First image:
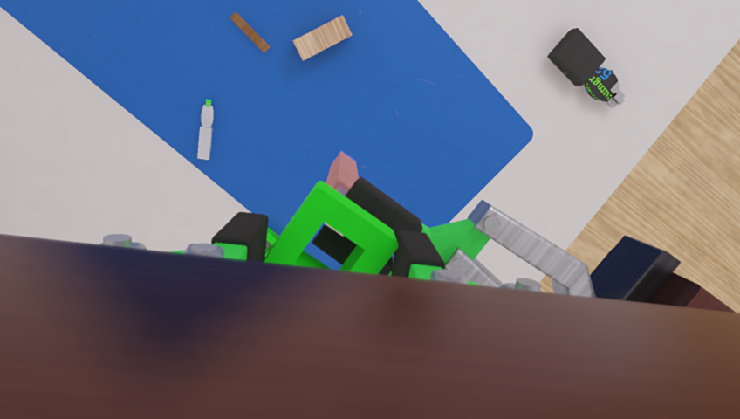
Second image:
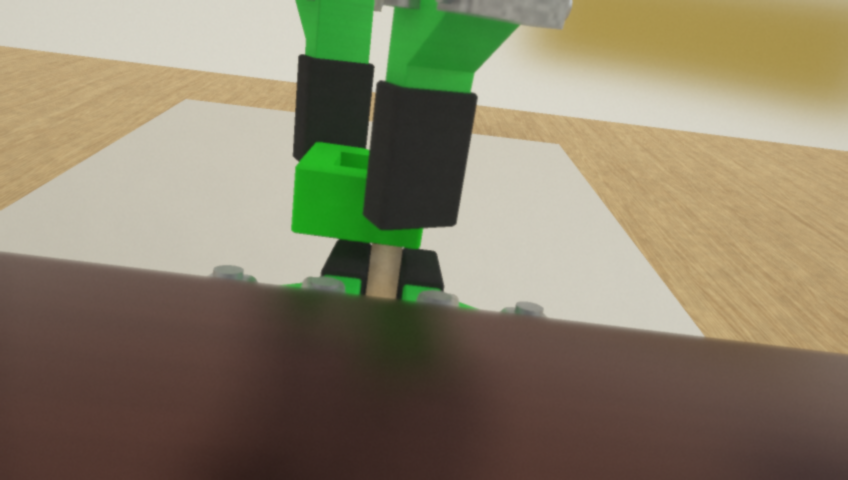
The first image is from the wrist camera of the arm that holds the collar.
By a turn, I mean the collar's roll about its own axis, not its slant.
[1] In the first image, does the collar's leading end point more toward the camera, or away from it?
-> Away

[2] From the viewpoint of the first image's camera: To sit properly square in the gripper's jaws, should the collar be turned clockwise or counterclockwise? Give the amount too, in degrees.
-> 29° counterclockwise

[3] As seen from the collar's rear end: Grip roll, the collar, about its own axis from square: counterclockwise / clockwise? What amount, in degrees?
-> 29° clockwise

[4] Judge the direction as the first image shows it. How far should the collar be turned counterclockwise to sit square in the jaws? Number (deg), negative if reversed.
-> +29
